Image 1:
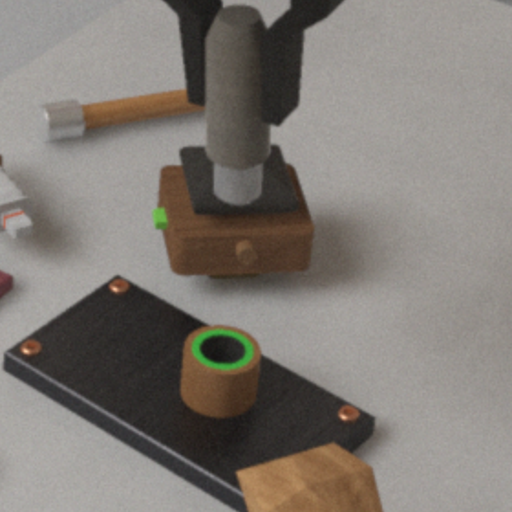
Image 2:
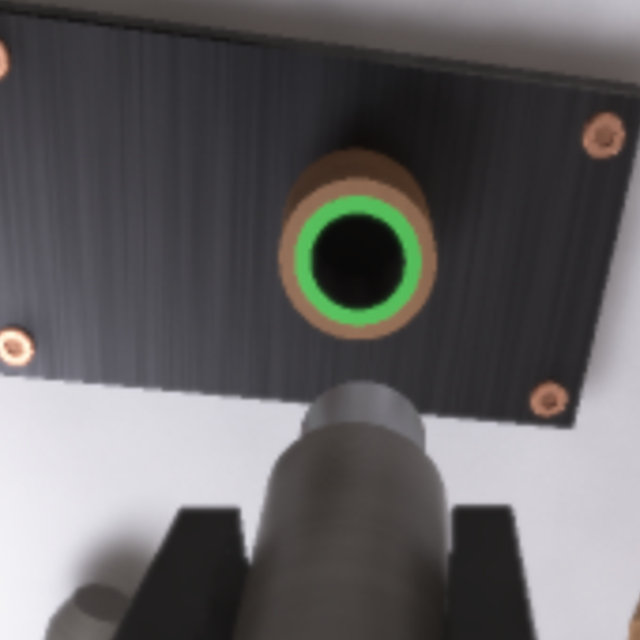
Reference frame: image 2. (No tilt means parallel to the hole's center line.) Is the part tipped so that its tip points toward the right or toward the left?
Its tip points toward the right.
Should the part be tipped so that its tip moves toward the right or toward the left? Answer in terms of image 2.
Its tip should move toward the left.
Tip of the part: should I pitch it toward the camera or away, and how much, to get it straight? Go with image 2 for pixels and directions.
Away, 2°
